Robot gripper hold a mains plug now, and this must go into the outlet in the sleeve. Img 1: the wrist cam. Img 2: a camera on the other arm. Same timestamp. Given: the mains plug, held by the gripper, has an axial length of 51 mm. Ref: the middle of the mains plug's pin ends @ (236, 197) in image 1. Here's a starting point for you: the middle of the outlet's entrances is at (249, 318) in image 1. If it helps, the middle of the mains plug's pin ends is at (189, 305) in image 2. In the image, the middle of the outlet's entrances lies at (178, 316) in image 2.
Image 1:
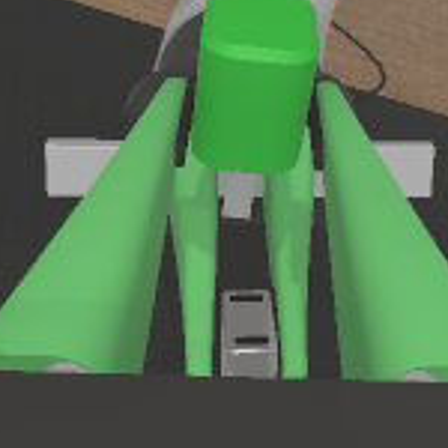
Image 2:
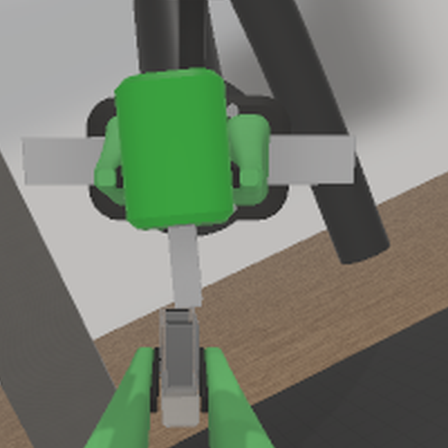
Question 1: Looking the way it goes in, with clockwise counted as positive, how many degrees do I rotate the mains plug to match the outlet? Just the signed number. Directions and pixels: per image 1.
-5

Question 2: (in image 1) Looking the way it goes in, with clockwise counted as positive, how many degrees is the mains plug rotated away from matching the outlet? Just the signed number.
+5

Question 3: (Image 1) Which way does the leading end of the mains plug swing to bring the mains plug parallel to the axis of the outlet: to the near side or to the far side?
near side

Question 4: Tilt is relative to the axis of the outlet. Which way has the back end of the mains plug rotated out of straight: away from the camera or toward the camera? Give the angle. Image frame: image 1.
Toward the camera, 10°

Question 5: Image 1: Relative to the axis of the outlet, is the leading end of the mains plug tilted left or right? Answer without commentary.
left

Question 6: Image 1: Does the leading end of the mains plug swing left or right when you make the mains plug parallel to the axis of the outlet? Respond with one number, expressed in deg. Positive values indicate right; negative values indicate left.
+5

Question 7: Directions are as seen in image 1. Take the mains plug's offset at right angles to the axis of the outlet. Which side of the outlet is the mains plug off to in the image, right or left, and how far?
Left, 3.6 mm

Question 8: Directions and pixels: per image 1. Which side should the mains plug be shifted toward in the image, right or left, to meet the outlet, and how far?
Right, 3.6 mm

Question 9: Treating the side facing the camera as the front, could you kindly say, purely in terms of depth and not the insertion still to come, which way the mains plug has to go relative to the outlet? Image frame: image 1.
Toward the front

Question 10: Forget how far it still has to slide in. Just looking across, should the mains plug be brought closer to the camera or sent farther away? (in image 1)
closer

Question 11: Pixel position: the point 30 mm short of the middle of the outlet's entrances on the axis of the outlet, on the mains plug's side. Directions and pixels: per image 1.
(253, 196)

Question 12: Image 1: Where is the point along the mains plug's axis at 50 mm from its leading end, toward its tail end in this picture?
(261, 18)

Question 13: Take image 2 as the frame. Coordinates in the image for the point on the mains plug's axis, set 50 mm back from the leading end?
(170, 90)

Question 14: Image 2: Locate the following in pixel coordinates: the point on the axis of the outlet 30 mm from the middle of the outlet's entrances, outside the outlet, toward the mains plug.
(177, 211)

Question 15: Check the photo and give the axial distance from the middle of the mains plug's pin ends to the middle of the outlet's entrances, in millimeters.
11.1 mm

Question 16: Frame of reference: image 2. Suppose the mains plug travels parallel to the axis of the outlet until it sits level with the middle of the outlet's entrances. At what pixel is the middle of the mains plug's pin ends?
(189, 348)

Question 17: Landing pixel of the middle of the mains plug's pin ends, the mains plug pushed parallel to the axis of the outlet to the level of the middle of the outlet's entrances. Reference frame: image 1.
(235, 236)

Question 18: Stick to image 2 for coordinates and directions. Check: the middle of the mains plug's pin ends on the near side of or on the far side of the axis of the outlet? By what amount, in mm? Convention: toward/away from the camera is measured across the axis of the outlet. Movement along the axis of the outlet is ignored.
near side, 28.4 mm

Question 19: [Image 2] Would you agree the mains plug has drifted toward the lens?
Yes
